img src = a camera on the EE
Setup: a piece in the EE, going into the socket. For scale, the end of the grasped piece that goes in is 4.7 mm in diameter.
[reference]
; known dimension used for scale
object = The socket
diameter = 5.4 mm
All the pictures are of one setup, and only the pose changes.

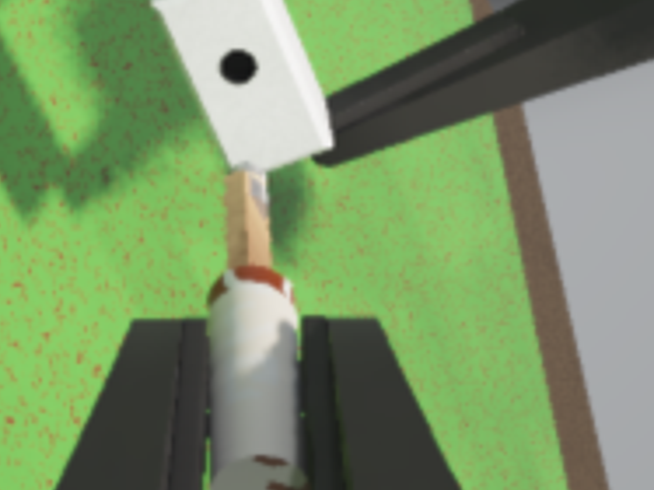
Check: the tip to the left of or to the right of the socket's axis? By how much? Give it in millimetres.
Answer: 0.3 mm right

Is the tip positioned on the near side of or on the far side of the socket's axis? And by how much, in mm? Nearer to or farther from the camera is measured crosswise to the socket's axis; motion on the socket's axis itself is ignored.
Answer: 3.2 mm to the far side

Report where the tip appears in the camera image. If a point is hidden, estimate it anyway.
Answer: (245, 175)

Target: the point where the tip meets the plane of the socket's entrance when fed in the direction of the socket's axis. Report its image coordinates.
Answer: (241, 88)

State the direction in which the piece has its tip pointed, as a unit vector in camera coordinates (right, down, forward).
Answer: [-0.03, -0.40, 0.91]

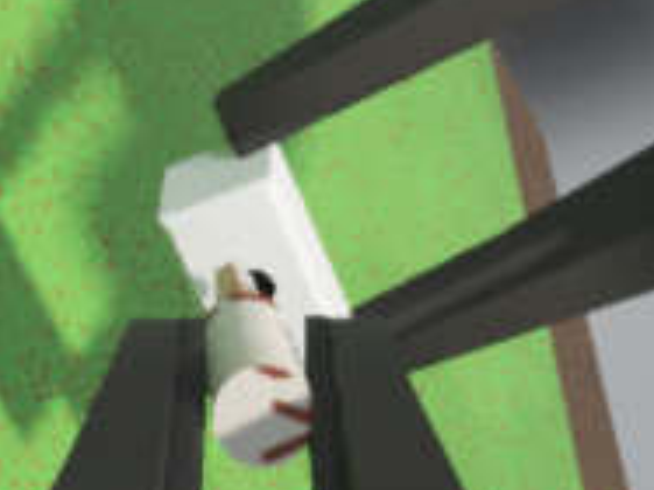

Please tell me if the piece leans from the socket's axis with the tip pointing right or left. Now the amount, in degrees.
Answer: 3° left

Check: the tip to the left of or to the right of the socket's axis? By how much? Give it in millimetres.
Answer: 2.5 mm left

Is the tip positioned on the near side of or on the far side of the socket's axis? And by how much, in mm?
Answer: 2.2 mm to the near side

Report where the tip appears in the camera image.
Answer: (233, 285)

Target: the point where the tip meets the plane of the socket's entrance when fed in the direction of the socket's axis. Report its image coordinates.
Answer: (234, 272)

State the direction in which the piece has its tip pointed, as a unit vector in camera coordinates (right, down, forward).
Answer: [-0.06, 0.01, 1.00]

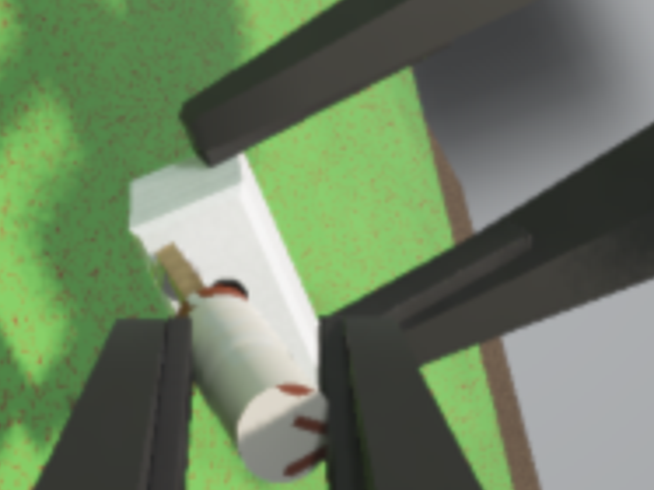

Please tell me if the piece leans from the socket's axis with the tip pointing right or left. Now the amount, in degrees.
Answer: 12° left

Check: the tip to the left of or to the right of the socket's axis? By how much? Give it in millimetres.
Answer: 6.8 mm left

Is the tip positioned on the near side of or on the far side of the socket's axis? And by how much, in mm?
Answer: 6.2 mm to the near side

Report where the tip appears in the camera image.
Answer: (168, 262)

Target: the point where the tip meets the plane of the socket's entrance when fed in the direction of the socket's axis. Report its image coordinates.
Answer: (168, 254)

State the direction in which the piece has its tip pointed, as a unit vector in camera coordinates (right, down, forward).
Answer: [-0.26, -0.08, 0.96]

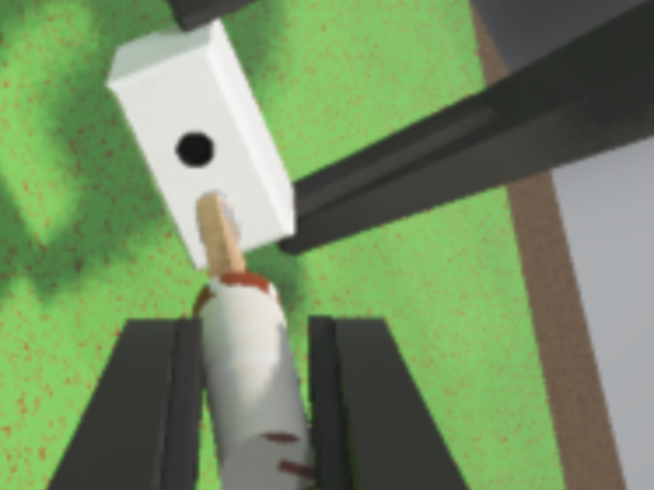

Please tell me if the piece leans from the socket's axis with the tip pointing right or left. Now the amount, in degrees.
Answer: 7° left

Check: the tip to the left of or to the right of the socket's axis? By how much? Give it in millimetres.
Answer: 2.8 mm right

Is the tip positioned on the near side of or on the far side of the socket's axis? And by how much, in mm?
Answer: 0.9 mm to the near side

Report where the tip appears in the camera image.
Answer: (213, 203)

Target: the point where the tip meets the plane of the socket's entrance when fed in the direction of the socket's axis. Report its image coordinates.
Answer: (217, 144)

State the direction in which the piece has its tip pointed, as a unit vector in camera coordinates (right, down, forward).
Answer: [-0.12, -0.30, 0.95]

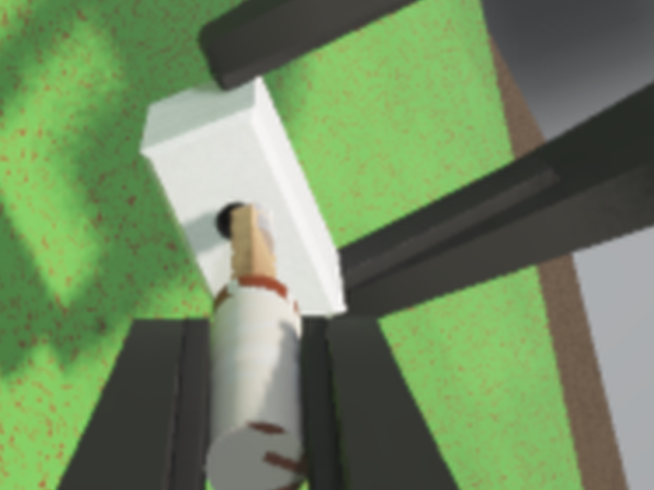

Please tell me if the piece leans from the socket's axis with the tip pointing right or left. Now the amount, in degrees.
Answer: 0°

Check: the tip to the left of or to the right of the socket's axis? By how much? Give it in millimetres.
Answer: 2.0 mm right

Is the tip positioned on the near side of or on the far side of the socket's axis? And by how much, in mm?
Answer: 1.7 mm to the near side

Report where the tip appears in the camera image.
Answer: (253, 216)

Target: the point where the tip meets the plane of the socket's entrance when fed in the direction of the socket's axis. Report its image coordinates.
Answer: (253, 209)

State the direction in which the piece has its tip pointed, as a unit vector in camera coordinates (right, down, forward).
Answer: [0.00, -0.24, 0.97]

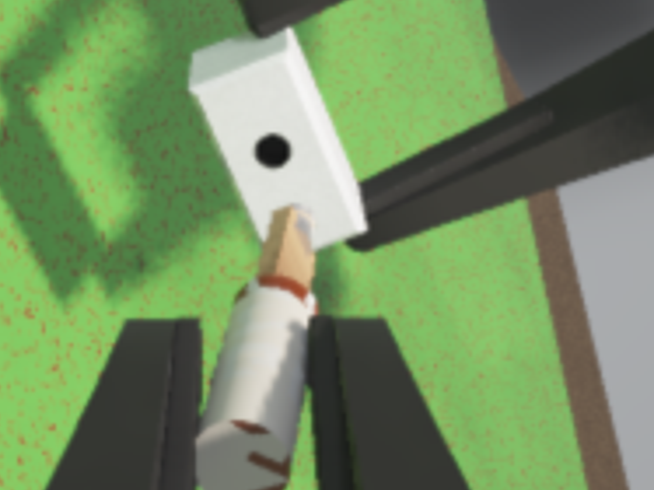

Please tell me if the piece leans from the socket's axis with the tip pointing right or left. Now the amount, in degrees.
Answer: 8° right

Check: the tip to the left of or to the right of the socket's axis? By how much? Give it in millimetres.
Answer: 2.6 mm right

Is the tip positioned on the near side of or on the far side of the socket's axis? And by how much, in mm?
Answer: 2.0 mm to the near side

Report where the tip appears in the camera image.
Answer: (297, 218)

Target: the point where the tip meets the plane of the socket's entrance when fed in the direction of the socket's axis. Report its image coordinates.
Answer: (290, 136)

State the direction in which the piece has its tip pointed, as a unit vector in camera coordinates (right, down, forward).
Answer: [0.13, -0.24, 0.96]

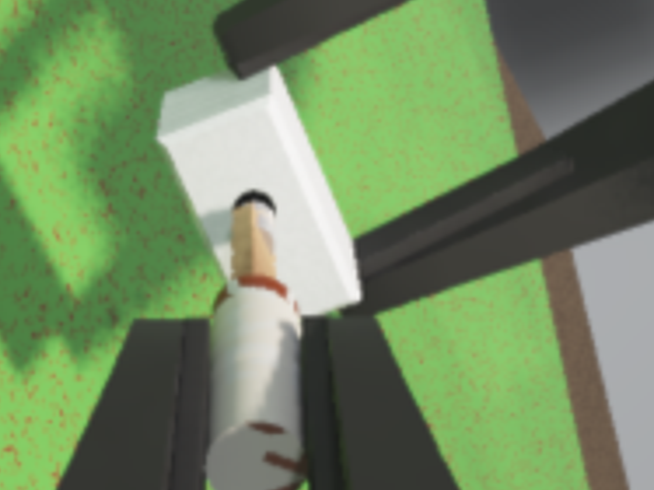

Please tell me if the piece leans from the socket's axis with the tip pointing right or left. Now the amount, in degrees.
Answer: 0°

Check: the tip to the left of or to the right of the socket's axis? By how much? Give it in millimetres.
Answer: 0.0 mm

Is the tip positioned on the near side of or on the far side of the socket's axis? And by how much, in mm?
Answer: 0.0 mm

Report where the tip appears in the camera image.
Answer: (253, 216)

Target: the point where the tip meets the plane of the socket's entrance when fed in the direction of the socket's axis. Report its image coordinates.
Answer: (253, 210)

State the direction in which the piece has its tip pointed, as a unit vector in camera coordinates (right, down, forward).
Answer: [0.00, -0.24, 0.97]

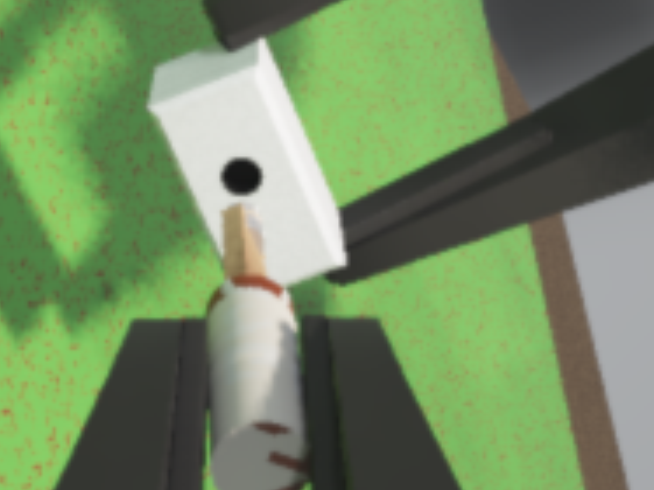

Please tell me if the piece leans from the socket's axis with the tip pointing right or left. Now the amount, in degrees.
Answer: 2° left

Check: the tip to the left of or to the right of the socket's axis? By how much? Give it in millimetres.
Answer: 0.0 mm

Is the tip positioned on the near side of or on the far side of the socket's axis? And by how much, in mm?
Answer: 1.5 mm to the far side

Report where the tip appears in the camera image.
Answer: (241, 216)

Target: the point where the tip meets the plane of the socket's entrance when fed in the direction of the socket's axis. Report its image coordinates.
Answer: (241, 188)

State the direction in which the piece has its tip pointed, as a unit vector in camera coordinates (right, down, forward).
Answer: [-0.04, -0.24, 0.97]
